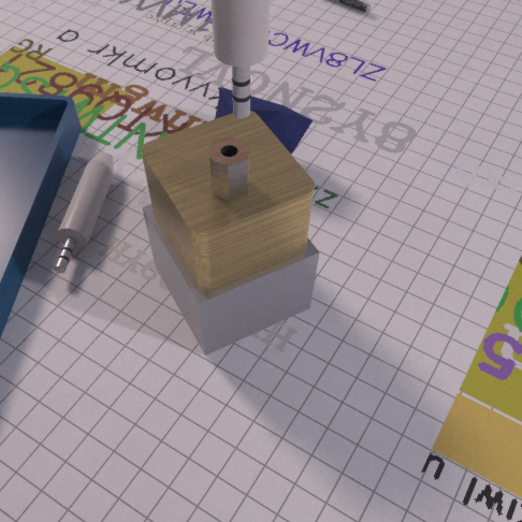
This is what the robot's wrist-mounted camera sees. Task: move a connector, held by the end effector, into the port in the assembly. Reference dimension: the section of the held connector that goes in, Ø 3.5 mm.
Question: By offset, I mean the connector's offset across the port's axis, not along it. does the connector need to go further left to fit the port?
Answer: yes

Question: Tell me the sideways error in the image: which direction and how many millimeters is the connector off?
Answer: Right, 2.8 mm

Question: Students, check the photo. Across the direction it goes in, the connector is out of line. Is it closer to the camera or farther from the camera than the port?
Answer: Closer

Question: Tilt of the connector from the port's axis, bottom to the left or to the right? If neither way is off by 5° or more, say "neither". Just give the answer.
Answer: neither
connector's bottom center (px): (241, 115)
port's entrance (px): (229, 151)
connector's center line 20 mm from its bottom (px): (240, 18)
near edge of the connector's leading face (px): (241, 118)
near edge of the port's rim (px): (229, 157)
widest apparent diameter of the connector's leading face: 12 px
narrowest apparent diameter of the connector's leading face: 7 px
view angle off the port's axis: 50.1°
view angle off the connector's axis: 53.2°
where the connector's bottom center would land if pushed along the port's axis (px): (242, 160)
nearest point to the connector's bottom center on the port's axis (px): (227, 105)
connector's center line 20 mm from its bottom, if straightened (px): (240, 18)
